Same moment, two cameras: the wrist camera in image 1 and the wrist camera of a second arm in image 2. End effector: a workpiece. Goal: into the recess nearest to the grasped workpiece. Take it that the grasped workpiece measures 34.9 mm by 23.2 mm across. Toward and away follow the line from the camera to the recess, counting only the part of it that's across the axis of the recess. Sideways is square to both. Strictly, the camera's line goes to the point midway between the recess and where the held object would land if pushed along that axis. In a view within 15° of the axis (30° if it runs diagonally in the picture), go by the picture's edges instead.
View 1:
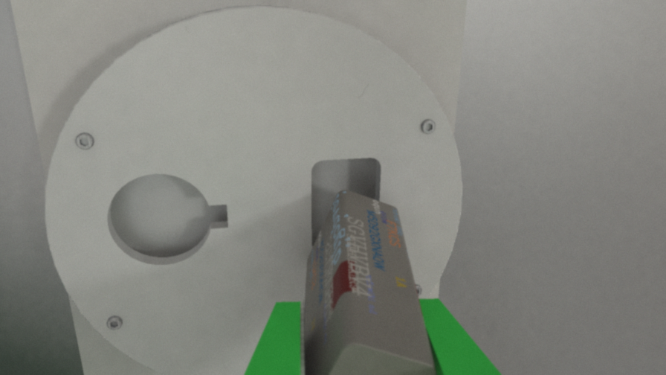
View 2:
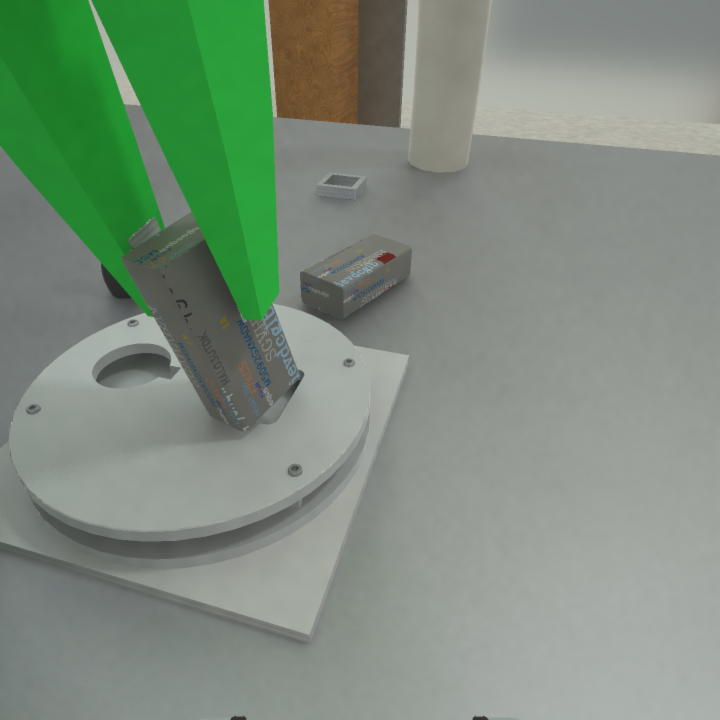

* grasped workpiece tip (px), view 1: (351, 237)
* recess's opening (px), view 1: (345, 207)
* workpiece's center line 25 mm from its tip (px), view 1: (354, 280)
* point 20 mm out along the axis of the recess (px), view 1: (359, 230)
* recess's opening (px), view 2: (264, 391)
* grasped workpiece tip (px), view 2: (255, 394)
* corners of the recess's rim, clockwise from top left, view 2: (255, 361), (307, 371), (274, 426), (216, 413)
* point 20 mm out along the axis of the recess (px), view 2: (259, 353)
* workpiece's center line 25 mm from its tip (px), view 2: (233, 348)
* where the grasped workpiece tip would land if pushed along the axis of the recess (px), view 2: (256, 405)
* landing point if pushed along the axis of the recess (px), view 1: (347, 230)
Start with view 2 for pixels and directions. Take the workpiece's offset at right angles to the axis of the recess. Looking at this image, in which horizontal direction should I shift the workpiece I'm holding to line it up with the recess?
To the right.
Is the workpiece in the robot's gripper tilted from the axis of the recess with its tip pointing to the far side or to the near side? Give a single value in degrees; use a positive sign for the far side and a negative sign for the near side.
1
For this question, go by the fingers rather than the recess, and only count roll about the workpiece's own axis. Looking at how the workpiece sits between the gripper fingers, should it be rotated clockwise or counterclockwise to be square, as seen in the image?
Counterclockwise
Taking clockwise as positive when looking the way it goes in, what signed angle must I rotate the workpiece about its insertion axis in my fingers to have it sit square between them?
-21°
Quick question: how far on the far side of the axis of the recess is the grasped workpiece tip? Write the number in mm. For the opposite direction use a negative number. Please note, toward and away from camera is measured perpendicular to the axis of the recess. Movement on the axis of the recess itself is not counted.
-8.5
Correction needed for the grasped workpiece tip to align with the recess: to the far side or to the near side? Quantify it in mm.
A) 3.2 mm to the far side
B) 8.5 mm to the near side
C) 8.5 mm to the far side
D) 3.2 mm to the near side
C
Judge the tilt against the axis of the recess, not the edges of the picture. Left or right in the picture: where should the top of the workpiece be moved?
Right
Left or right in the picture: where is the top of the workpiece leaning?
Left
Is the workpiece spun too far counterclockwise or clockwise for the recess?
Clockwise
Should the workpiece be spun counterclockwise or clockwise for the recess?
Counterclockwise
